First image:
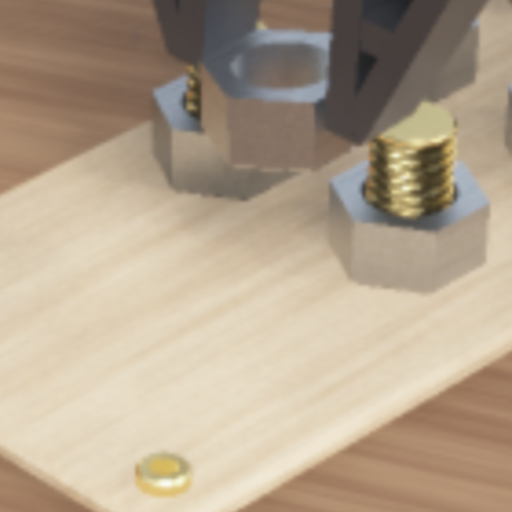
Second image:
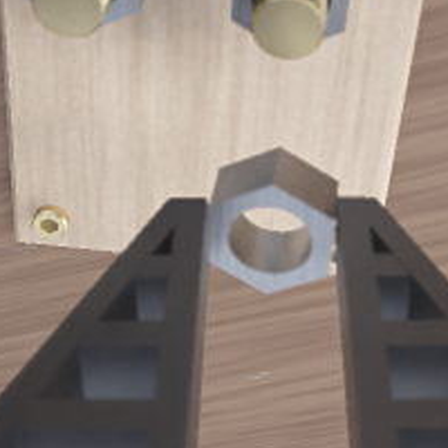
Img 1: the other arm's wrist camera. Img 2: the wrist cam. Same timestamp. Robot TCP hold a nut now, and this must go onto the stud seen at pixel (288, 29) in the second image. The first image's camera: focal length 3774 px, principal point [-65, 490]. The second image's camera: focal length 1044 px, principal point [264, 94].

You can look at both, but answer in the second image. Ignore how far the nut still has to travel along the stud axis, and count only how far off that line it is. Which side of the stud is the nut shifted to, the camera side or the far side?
The far side, 17.7 mm.
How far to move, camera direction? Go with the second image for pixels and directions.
17.7 mm toward the camera.
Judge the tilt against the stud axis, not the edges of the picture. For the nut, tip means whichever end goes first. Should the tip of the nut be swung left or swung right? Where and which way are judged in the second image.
It should be swung left.
